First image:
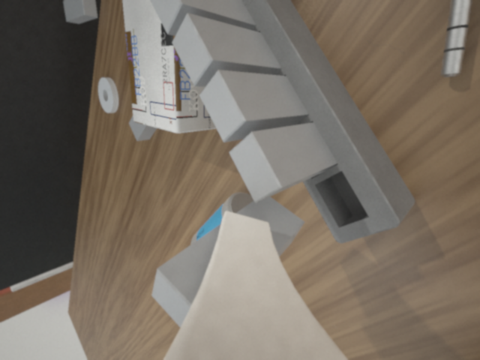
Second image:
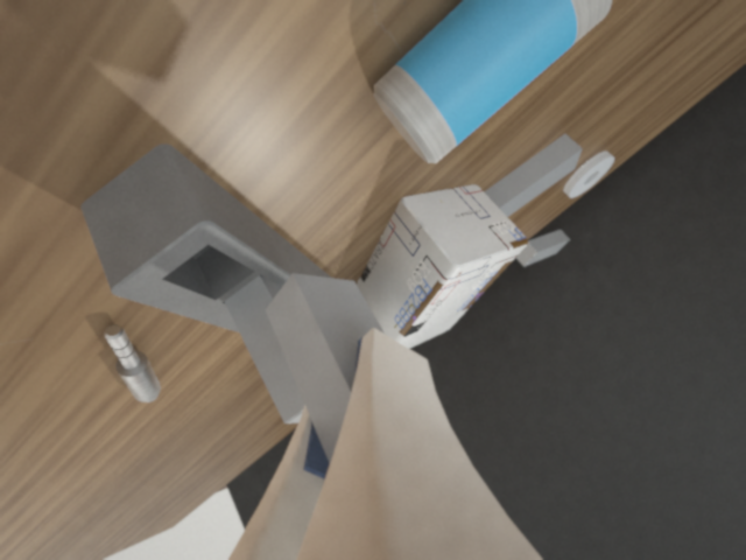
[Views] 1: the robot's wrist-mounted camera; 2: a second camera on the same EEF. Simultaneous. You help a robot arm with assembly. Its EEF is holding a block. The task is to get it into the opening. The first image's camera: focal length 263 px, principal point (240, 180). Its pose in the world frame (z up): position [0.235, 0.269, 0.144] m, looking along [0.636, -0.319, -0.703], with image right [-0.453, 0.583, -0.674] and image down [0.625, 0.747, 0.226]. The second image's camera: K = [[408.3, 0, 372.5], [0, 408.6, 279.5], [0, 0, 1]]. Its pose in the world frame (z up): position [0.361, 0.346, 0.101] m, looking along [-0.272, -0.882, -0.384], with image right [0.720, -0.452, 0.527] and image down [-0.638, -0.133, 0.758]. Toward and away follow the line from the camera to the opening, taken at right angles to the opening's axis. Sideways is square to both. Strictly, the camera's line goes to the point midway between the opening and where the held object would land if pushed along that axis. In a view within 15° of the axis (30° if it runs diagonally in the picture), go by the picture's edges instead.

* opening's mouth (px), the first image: (340, 200)
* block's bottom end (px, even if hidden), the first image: (278, 217)
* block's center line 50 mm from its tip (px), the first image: (204, 284)
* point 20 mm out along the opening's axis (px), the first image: (320, 213)
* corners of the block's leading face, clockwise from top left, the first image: (266, 194), (303, 221), (291, 240), (256, 213)
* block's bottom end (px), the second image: (310, 293)
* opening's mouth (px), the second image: (212, 275)
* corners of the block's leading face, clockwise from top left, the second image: (292, 273), (350, 280), (326, 310), (267, 307)
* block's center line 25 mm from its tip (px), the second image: (349, 369)
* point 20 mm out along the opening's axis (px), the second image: (240, 331)
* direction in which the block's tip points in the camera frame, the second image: [-0.46, -0.73, 0.50]
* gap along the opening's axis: 20.3 mm
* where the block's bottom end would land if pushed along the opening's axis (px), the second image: (278, 240)
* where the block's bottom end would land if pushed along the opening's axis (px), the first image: (301, 204)

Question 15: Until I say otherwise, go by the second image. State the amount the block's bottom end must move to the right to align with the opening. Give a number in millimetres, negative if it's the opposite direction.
-21.1

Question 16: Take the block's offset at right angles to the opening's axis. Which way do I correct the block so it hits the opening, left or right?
left

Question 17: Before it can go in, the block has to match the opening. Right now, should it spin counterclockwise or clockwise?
clockwise

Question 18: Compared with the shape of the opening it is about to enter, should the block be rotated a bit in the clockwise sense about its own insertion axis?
Yes

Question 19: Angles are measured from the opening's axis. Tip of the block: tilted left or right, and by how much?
Right by 4.4°

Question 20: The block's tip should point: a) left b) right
a

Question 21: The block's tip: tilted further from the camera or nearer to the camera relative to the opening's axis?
further

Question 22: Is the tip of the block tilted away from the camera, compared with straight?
Yes

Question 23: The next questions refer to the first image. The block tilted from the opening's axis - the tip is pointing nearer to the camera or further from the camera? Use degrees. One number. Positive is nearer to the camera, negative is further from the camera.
-1.3
